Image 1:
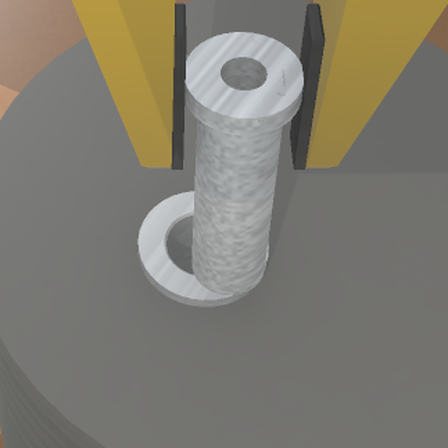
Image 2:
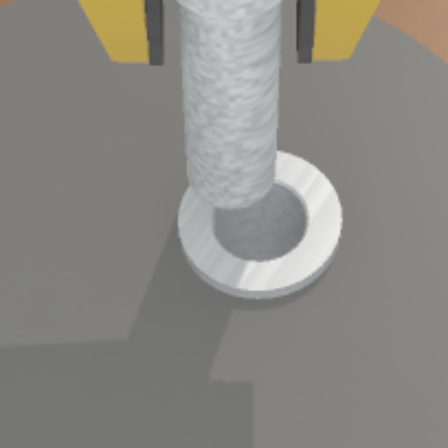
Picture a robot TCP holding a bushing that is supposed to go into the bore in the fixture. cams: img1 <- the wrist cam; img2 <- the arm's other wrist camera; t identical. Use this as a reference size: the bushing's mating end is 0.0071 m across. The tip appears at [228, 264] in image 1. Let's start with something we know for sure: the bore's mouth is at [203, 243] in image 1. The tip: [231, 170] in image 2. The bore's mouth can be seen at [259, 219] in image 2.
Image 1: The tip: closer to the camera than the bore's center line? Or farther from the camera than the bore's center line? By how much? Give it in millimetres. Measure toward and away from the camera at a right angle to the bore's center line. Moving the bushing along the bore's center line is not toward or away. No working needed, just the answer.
Closer, 3.1 mm
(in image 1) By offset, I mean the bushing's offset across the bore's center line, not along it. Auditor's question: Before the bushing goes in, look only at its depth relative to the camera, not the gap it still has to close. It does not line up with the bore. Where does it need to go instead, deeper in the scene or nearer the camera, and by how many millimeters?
Deeper in the scene, 3.1 mm
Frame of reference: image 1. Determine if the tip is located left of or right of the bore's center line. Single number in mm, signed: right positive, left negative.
2.7
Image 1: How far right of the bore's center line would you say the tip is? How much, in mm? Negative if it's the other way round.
2.7
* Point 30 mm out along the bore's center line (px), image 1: [227, 27]
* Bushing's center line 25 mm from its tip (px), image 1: [242, 85]
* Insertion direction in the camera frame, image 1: [-0.03, 0.68, 0.73]
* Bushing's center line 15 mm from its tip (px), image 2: [230, 50]
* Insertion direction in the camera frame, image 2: [0.04, 0.32, 0.95]
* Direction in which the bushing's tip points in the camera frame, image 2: [0.01, 0.30, 0.95]
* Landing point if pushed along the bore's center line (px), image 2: [232, 182]
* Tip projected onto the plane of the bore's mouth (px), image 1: [226, 273]
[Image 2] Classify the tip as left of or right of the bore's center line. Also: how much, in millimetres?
Left, 2.1 mm
